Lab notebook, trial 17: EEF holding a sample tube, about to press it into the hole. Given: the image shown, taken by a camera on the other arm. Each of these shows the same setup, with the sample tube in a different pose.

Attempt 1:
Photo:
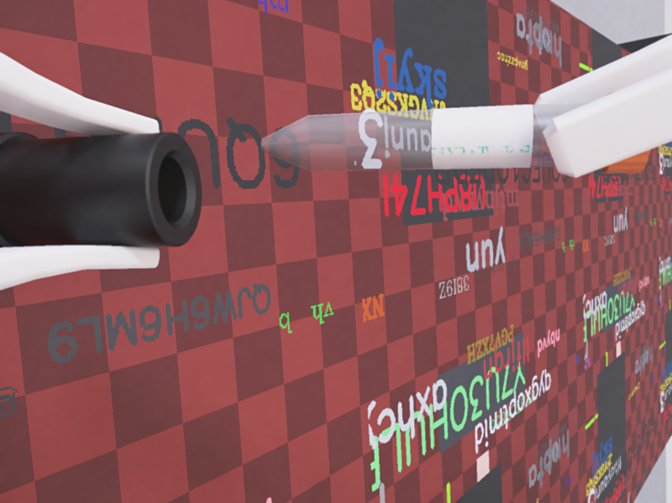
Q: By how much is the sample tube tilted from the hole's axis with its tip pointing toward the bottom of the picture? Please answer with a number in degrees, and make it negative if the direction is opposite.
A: -1

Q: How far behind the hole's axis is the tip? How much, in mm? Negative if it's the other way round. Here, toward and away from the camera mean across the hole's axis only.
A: +13

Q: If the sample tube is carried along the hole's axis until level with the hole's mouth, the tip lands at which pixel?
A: [207, 147]

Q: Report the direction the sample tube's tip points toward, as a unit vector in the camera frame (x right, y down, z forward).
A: [-0.97, -0.02, 0.26]

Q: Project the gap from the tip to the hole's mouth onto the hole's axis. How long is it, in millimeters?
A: 12 mm

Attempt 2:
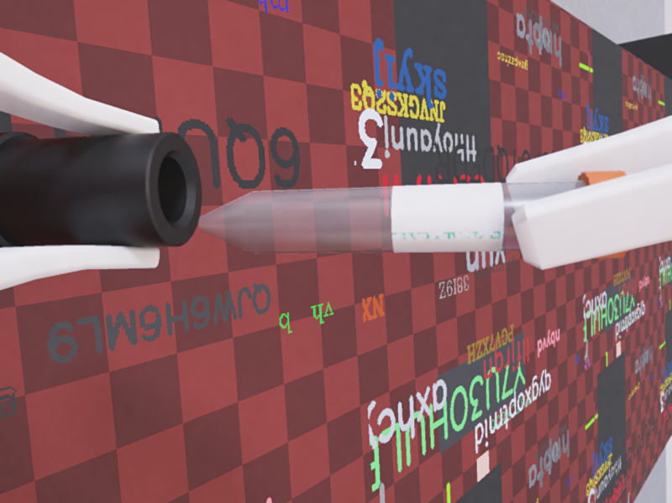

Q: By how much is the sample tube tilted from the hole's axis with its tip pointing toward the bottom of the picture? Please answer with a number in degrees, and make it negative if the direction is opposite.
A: 0

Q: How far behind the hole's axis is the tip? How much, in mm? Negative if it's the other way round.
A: -4

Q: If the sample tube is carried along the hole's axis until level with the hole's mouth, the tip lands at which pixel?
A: [169, 224]

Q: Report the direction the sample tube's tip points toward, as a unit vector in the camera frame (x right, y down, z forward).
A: [-0.98, 0.01, 0.18]

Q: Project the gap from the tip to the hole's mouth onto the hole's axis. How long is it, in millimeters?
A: 6 mm

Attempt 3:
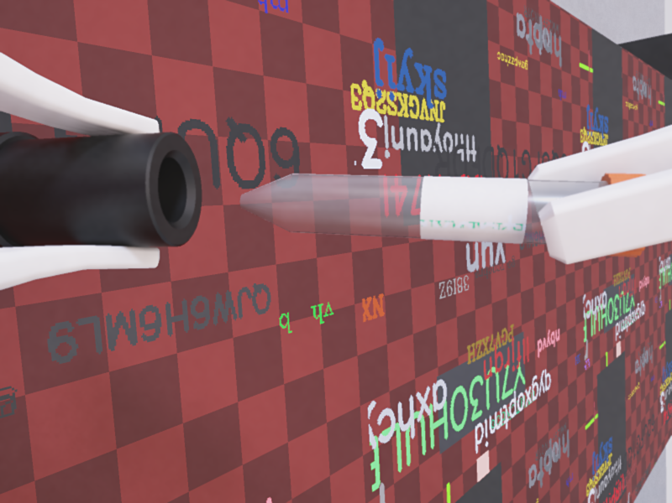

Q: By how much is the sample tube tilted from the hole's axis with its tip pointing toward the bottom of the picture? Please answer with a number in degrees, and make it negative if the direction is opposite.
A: -3

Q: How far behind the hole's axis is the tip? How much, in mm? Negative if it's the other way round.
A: +5

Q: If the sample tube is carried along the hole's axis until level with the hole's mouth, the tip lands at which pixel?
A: [191, 202]

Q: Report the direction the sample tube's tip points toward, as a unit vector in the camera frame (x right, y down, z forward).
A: [-0.97, -0.06, 0.22]

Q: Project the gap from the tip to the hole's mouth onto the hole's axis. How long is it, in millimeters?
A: 10 mm

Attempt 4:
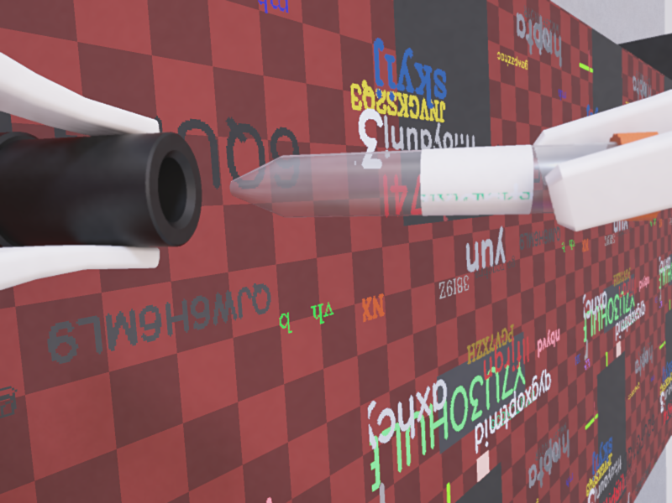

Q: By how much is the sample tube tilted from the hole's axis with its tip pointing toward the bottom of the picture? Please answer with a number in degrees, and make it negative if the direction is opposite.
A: 0

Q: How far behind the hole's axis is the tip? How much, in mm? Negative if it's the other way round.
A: 0

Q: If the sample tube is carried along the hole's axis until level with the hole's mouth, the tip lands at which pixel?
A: [178, 189]

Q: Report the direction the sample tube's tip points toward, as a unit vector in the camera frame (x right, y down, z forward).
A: [-0.98, 0.00, 0.22]

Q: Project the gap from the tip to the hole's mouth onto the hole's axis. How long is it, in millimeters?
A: 10 mm

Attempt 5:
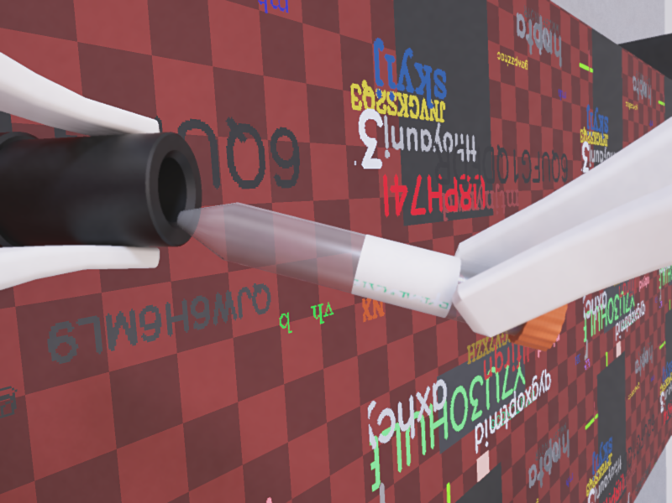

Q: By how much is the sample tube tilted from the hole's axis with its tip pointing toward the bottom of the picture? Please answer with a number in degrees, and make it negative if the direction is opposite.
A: -15

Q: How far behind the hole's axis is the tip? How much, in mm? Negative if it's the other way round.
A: -1

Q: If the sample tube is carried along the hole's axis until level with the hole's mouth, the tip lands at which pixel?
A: [177, 218]

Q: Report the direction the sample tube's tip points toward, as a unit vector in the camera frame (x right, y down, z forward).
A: [-0.97, -0.25, 0.07]

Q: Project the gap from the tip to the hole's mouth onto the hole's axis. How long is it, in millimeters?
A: 1 mm

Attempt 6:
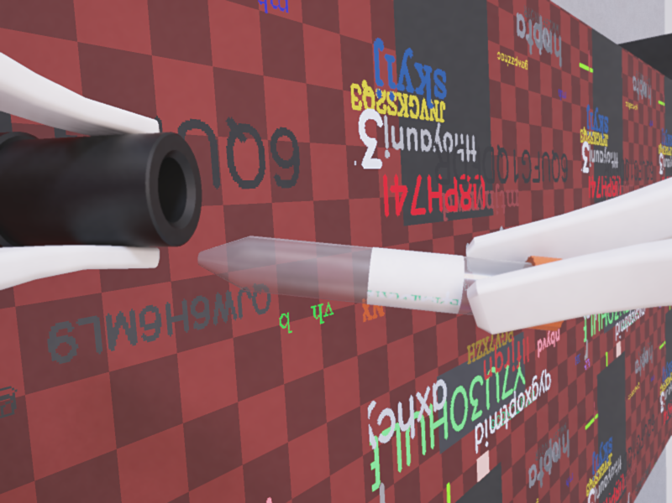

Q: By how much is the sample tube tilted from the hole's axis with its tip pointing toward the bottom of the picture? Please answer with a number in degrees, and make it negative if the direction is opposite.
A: -6

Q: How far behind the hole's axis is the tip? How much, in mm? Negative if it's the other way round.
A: +7

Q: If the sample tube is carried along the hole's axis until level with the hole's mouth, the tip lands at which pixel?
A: [198, 258]

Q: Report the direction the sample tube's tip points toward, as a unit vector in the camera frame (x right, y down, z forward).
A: [-0.99, -0.10, 0.11]

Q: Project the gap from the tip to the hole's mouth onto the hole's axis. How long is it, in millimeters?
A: 0 mm

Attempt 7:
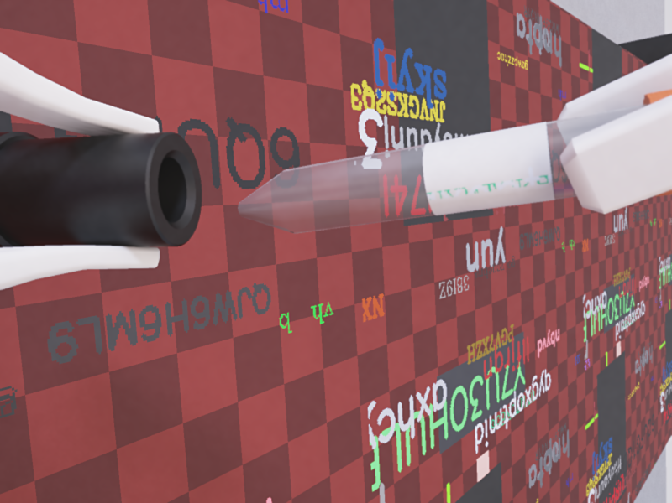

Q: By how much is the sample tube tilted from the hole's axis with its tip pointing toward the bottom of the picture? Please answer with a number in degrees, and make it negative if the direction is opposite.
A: +7

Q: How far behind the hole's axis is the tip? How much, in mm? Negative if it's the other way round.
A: -3

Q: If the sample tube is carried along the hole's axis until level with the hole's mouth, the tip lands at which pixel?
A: [172, 210]

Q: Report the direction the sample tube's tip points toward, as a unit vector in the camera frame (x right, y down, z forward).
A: [-0.92, 0.10, 0.39]

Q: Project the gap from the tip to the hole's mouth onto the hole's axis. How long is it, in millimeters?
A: 13 mm

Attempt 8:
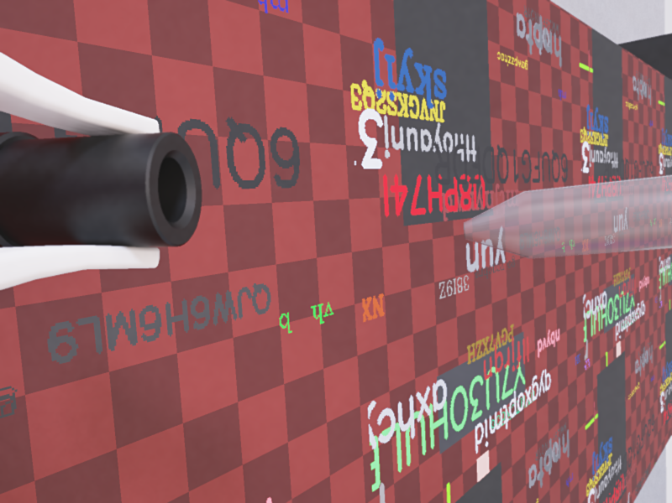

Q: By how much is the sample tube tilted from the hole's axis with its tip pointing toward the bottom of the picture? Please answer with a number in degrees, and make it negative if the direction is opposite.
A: +5

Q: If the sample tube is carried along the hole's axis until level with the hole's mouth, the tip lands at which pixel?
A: [179, 233]

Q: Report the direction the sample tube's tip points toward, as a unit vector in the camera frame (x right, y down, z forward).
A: [-0.95, 0.08, 0.29]

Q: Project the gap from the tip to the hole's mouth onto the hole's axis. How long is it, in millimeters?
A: 49 mm
